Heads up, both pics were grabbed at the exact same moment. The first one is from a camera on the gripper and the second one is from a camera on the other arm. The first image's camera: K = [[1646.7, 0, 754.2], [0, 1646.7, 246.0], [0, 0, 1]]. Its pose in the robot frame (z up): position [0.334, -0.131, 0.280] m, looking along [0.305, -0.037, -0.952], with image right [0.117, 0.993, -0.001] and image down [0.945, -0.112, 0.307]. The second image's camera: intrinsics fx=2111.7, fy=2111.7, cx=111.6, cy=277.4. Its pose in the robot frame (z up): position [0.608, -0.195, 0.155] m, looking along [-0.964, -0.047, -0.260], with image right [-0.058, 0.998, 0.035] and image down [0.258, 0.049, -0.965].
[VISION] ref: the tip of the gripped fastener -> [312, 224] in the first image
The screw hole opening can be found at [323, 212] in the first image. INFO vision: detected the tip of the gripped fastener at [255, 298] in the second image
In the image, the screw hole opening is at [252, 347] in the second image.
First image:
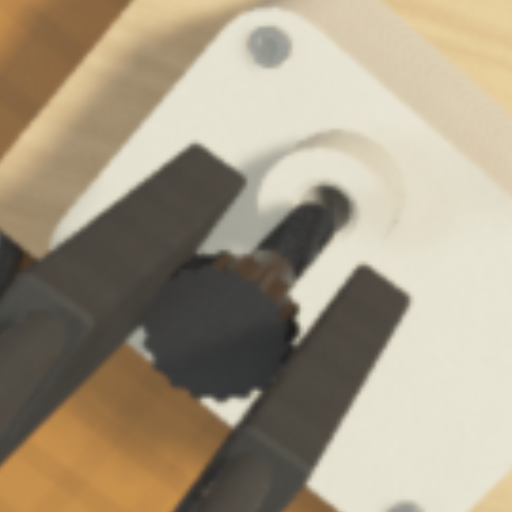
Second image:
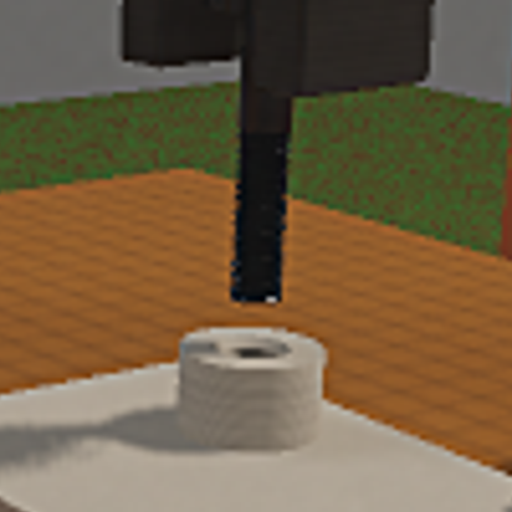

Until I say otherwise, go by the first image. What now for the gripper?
It's lined up and straight, so slide it straight in.
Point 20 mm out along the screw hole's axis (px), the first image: [278, 264]
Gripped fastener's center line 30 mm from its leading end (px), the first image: [235, 311]
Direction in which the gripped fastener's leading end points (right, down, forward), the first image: [0.00, -0.30, 0.95]
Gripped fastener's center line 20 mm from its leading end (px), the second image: [265, 118]
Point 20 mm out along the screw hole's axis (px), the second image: [261, 169]
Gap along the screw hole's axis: 5.6 mm
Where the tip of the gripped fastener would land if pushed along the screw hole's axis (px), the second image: [252, 347]
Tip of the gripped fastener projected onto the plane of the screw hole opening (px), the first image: [323, 211]
